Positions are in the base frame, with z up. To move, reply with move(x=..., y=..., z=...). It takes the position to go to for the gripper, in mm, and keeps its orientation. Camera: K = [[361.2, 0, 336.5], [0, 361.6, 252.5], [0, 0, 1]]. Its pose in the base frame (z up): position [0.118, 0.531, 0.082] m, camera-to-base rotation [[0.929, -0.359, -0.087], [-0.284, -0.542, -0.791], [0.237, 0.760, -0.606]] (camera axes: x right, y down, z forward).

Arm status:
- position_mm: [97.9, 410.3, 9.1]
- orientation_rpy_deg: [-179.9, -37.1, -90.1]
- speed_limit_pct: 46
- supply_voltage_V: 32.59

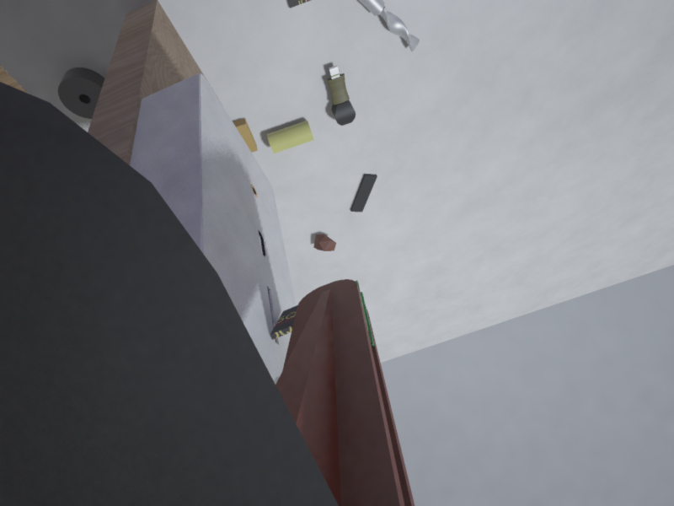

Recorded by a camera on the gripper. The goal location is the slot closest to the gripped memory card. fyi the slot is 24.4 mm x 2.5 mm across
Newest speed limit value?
46%
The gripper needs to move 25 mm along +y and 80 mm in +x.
move(x=177.9, y=435.3, z=9.1)
